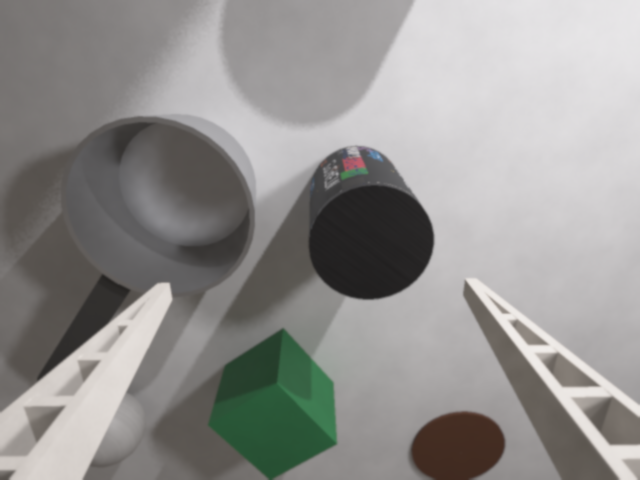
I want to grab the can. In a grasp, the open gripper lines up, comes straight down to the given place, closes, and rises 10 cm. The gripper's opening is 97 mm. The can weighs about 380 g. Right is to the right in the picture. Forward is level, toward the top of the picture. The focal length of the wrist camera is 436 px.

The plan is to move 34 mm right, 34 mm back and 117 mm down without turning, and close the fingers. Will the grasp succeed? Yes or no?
Yes

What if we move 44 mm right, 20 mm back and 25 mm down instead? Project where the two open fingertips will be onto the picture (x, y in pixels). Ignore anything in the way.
(306, 304) and (547, 300)

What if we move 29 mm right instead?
(258, 290) and (550, 286)

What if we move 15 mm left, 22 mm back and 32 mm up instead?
(91, 415) and (435, 409)

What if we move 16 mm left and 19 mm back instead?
(130, 338) and (410, 334)

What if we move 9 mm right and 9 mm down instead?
(203, 277) and (480, 273)

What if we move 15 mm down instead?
(182, 271) and (451, 267)

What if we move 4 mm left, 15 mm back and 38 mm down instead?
(192, 275) and (420, 272)

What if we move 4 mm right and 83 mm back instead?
(207, 470) and (446, 465)
